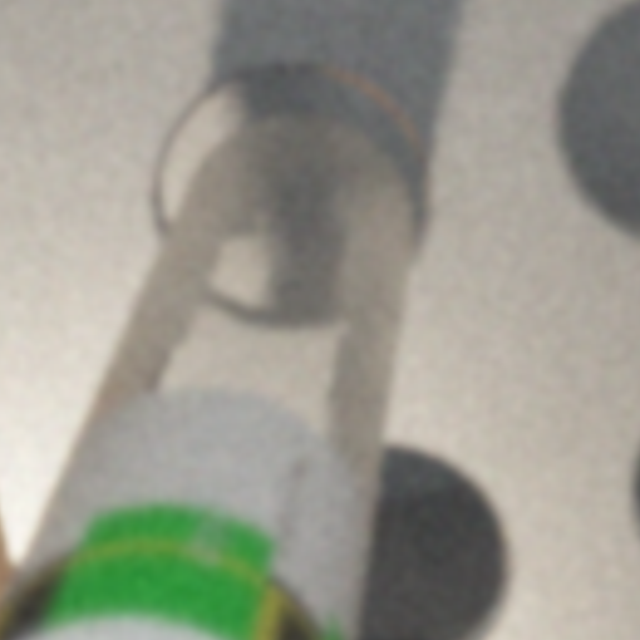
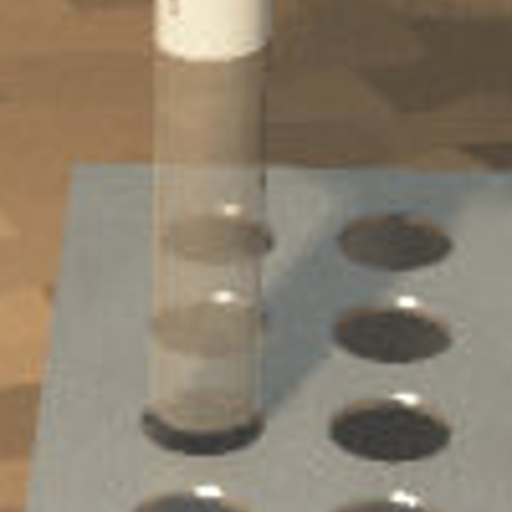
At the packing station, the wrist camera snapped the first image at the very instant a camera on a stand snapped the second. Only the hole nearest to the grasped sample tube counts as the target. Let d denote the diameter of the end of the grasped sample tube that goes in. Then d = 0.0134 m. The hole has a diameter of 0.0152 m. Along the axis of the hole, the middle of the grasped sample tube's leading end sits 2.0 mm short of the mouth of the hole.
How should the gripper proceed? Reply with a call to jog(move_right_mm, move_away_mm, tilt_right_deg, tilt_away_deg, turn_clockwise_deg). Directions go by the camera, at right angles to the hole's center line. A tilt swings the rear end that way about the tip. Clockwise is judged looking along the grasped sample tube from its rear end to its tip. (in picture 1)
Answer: jog(-0.5, -0.9, 3, 3, 0)

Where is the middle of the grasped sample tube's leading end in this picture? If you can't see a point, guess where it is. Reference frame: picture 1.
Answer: [298, 224]

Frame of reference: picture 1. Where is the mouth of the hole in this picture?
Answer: [292, 198]

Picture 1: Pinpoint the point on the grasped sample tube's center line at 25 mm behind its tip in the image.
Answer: [259, 355]

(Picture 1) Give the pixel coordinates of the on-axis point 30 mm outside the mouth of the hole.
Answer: [267, 387]

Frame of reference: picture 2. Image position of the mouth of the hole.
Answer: [202, 421]

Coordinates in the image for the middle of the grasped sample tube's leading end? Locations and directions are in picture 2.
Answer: [204, 412]

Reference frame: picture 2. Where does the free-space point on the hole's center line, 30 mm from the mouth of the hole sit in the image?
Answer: [212, 212]

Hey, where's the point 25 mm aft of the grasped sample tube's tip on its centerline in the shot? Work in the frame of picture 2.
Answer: [208, 231]

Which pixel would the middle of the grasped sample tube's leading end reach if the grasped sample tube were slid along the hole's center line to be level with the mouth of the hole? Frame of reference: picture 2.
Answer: [203, 425]

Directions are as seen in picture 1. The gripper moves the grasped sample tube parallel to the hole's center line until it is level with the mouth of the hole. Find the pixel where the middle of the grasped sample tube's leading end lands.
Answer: [299, 213]
